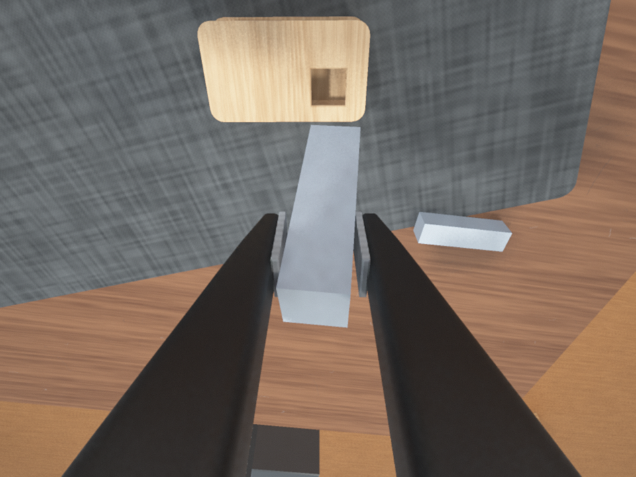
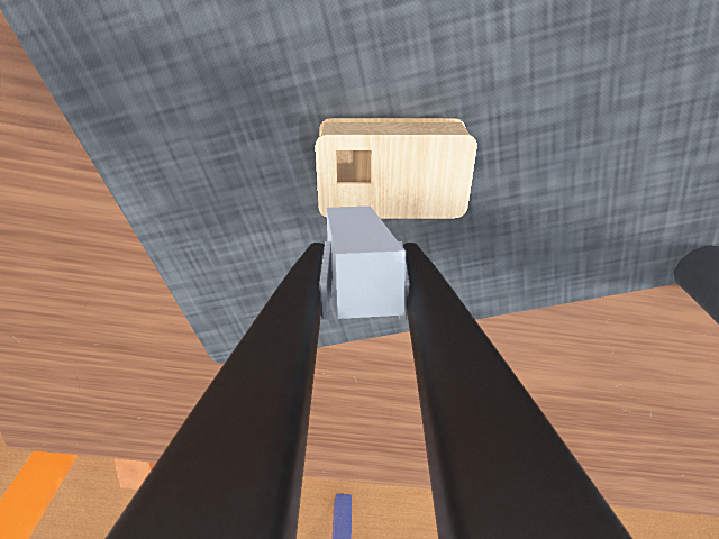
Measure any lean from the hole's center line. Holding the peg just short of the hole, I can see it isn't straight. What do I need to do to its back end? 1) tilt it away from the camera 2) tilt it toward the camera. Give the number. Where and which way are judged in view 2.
1

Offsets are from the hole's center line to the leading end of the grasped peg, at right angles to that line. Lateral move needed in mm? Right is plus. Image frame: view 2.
1 mm

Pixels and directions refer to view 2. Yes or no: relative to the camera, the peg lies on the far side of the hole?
No

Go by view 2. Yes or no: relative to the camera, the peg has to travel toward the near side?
No

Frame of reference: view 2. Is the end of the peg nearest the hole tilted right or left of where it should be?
left

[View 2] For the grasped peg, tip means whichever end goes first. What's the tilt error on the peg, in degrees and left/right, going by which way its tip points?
5.4° left

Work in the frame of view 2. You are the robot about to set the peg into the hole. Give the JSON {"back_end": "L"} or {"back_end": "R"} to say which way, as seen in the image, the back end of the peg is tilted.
{"back_end": "R"}
